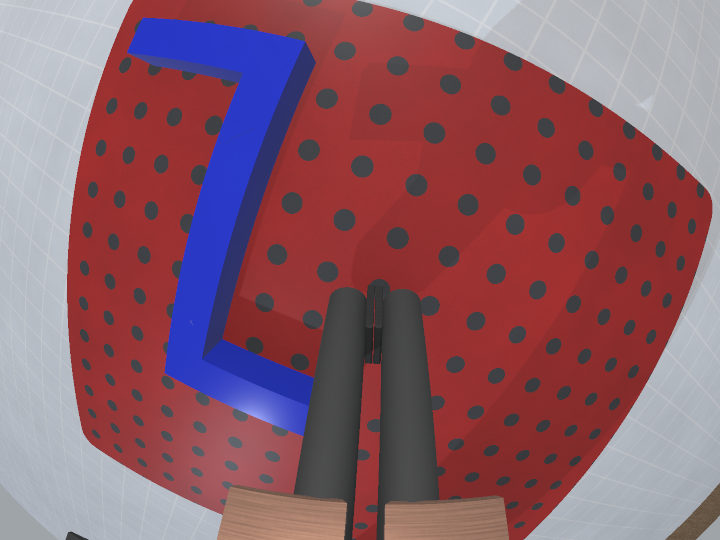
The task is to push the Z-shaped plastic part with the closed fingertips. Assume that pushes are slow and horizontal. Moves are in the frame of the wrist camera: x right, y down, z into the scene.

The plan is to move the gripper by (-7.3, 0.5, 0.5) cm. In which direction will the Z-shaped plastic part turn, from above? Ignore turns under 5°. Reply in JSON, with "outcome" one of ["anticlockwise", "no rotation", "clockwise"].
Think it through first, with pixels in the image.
The push goes from (374, 304) to (178, 312).
In the image, it goes mostly left.
The center of mass is at (224, 222).
The push's line passes below the center of mass.
Pushing left, below the center of mass, turns it clockwise.
Answer: {"outcome": "clockwise"}
